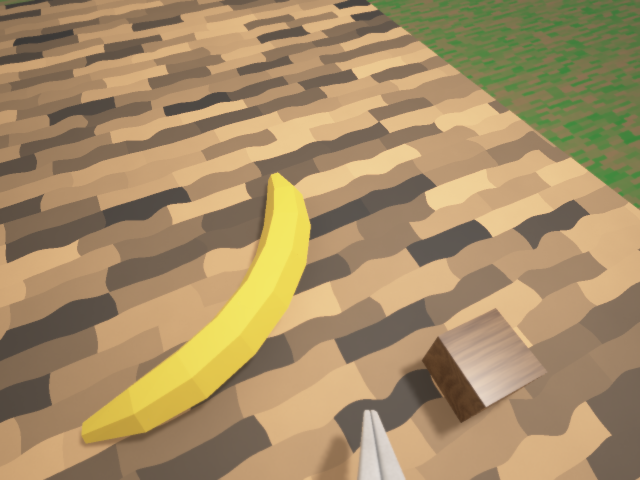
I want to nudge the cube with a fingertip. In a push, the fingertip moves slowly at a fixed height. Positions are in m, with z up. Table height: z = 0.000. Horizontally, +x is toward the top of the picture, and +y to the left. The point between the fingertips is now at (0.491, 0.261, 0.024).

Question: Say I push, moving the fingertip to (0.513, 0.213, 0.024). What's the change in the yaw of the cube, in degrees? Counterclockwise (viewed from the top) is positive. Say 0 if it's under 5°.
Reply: 0

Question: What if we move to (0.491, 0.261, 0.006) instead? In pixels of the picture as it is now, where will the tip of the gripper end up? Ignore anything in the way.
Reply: (364, 426)

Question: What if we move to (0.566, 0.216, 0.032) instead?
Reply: (451, 252)

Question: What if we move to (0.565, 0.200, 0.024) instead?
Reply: (476, 262)

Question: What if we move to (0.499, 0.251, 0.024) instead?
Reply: (392, 396)

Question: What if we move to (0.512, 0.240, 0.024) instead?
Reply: (415, 365)
